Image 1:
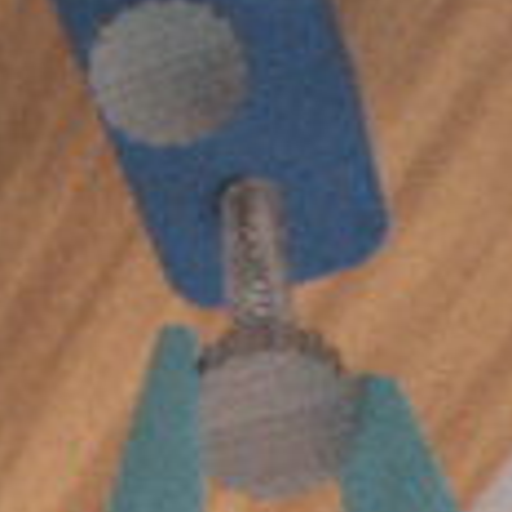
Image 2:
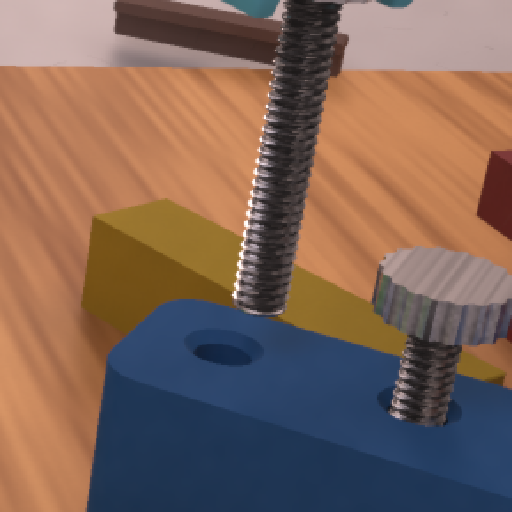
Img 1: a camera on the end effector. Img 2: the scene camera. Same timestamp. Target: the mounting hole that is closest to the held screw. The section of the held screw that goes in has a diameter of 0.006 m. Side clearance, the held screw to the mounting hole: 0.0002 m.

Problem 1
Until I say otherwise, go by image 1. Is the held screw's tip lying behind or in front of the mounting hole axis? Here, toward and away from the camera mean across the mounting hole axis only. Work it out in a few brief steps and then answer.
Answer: Image 1: tip at (250, 204), mounting hole at (243, 210)
Image 2: tip at (259, 306), mounting hole at (223, 346)
Let g be the gap along the axis, d the offset away from image 1's camera, and s the offset to the right in image 1
s ≈ 0.8 mm
In image 1 it looks -0.6 mm out along the axis: 0.44 g + 0.9 d = -0.6
In image 2 it looks 4.9 mm out along the axis: 0.9 g + 0.23 d - 0.37 s = 4.9
Solving: g = 6.8 mm, d = -4.0 mm
Answer: In front

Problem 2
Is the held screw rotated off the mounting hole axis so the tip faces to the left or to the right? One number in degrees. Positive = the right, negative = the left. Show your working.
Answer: Tip at (250, 204)
30 mm back along its center line: (264, 360)
If it were straight, that would be at (264, 360)
The difference has a component of 0.2 px to the right
At about 11.9 px/mm, that's 0.2 / 11.9 = 0.0 mm
Its tail end leans asin(0.0 / 30) = 0° that way
Answer: 0
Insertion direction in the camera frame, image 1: [0.02, -0.48, 0.88]
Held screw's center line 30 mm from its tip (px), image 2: (307, 38)
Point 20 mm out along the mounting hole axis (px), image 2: (252, 180)
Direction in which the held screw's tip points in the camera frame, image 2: [-0.08, 0.88, 0.47]
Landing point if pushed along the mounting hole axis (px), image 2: (249, 361)
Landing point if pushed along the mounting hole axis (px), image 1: (248, 174)

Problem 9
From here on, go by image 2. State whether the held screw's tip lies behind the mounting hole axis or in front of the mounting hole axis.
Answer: In front

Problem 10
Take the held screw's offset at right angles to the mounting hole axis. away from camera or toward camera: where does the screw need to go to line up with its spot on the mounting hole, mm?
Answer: away from camera, 2.7 mm
